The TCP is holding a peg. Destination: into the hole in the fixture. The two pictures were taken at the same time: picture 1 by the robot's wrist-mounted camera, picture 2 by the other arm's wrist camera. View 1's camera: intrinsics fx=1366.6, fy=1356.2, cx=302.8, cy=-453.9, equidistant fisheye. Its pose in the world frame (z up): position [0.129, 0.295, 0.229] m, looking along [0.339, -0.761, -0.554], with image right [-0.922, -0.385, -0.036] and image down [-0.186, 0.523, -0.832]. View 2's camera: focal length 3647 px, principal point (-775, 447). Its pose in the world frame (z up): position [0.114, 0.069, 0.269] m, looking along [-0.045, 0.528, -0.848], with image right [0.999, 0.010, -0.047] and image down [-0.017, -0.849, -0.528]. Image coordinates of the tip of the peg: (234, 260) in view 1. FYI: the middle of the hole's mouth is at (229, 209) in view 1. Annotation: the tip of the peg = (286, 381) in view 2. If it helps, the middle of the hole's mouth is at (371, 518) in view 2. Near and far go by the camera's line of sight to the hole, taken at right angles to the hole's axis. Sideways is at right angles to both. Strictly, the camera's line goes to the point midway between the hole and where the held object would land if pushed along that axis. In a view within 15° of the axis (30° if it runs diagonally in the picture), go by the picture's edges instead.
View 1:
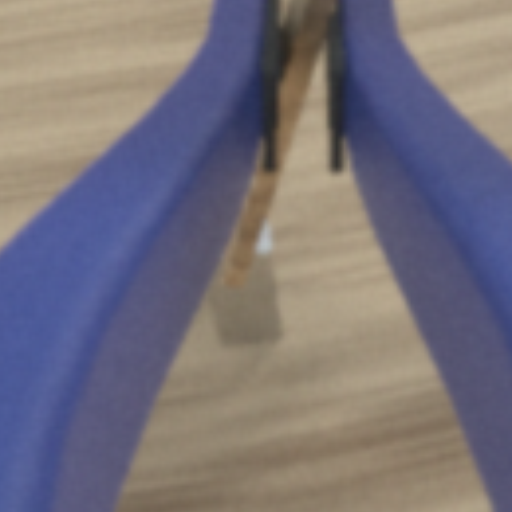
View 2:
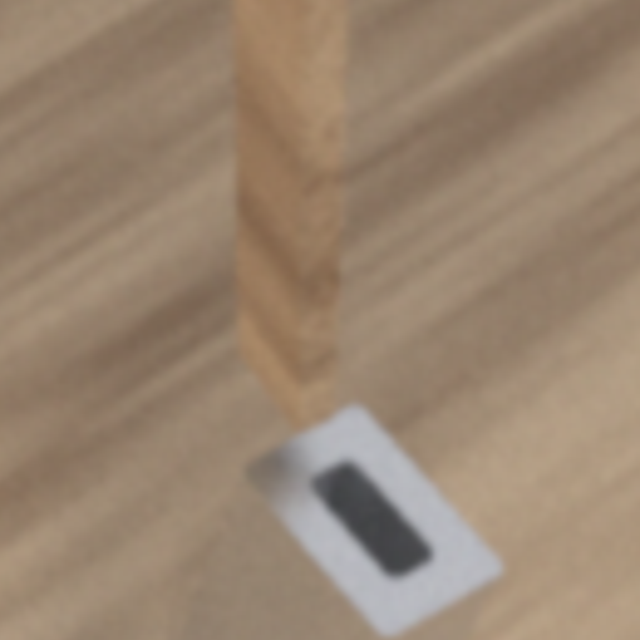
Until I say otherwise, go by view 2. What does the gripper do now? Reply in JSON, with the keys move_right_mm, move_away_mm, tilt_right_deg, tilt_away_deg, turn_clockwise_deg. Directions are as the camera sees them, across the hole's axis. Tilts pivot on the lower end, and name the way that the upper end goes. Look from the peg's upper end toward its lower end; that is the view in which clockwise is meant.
{"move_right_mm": 9.2, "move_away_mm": -6.3, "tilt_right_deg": 9, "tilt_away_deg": 6, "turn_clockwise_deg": -8}
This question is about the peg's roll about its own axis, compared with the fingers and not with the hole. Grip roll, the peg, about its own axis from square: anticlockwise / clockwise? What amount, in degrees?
0.2 degrees clockwise
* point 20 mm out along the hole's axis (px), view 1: (219, 145)
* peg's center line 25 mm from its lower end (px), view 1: (255, 190)
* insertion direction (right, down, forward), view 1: [0.04, 0.83, 0.55]
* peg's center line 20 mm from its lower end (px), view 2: (287, 234)
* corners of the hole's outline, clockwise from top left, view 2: (302, 481), (350, 455), (440, 556), (392, 584)
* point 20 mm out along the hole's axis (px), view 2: (435, 369)
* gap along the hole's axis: 3.7 mm
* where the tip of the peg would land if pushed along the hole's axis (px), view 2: (276, 408)
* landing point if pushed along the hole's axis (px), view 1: (236, 270)
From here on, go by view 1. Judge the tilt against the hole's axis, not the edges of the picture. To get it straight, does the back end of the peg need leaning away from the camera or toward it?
Away from the camera
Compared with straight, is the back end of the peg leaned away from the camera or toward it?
Toward the camera
